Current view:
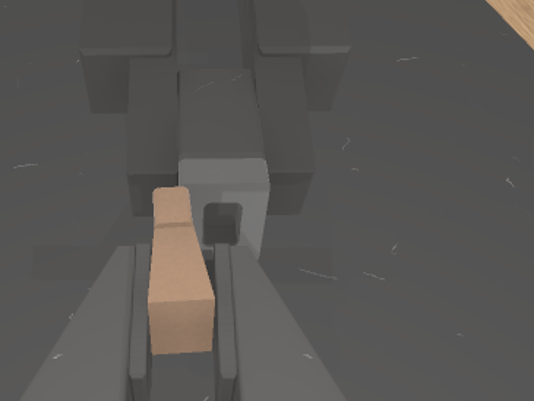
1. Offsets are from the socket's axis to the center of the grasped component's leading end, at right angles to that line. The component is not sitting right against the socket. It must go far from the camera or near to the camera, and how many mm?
Far from the camera, by 10.0 mm.
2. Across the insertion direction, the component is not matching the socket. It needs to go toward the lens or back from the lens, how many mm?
Back from the lens, 10.0 mm.
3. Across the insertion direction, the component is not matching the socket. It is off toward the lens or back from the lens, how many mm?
Toward the lens, 10.0 mm.
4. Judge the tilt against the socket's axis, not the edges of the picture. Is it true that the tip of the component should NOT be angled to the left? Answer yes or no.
yes
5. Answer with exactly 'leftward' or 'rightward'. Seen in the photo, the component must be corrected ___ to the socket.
rightward
